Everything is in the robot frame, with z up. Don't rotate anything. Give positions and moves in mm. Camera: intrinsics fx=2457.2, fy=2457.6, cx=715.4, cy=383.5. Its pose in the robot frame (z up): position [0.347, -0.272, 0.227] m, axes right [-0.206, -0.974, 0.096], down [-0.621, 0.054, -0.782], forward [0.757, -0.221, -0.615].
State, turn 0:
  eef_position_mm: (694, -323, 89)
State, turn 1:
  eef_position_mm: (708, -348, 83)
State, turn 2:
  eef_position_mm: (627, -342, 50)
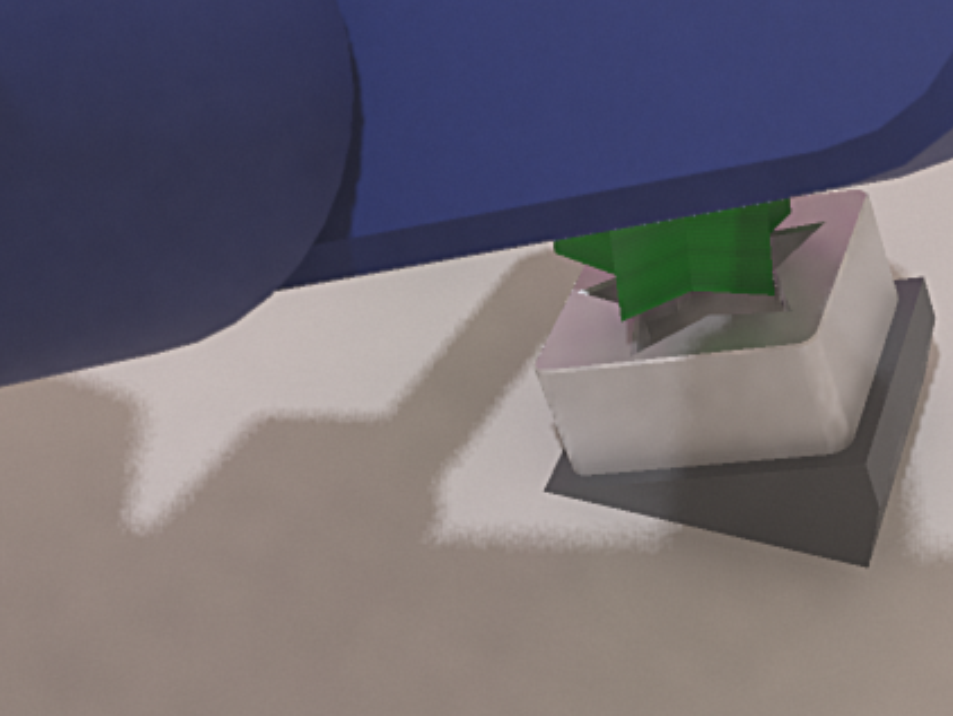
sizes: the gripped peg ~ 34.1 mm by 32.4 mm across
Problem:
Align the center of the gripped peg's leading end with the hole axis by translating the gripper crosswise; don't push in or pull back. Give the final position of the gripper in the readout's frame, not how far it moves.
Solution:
(627, -344, 51)

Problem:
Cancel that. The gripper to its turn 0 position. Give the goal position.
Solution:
(694, -323, 89)
